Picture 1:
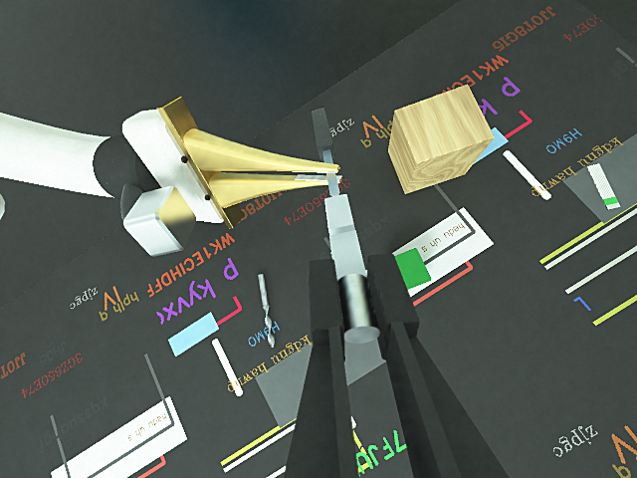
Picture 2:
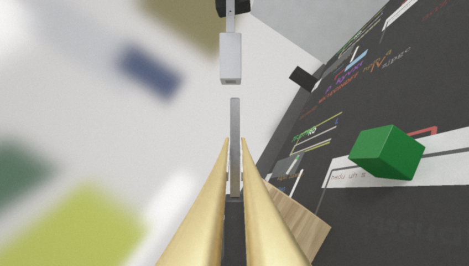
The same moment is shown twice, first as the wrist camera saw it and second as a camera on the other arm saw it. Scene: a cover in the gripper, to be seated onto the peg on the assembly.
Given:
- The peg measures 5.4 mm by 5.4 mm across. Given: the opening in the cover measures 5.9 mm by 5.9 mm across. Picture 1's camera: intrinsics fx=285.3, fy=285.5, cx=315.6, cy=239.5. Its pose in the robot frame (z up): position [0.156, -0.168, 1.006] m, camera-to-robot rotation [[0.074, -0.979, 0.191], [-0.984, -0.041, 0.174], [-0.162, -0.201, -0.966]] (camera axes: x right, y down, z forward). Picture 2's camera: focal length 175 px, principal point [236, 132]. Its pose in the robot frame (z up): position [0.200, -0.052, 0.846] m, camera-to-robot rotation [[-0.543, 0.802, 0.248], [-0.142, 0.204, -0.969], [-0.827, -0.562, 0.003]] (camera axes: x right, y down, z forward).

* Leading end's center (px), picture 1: [337, 204]
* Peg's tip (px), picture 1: [336, 198]
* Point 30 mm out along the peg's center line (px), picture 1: [343, 235]
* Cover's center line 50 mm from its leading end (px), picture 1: [351, 280]
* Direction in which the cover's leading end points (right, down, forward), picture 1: [-0.05, -0.68, 0.73]
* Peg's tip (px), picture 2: [235, 98]
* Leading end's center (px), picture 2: [230, 82]
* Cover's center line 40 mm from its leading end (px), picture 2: [230, 10]
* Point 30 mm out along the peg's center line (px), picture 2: [235, 44]
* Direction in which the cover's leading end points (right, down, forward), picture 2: [0.00, 1.00, 0.00]
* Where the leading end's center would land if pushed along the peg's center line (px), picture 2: [230, 98]
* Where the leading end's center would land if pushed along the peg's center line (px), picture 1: [335, 195]
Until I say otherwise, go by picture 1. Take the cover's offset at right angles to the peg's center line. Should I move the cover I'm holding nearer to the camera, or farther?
I should move it farther.
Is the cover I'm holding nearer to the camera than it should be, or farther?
It's nearer than it should be.
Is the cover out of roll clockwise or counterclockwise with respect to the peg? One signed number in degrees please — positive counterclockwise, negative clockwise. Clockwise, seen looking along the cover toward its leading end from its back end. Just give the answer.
0
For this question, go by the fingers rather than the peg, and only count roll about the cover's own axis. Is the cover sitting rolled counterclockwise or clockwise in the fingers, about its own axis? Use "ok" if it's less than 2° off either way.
Counterclockwise
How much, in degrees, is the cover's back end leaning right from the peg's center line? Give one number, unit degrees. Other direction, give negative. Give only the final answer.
-1
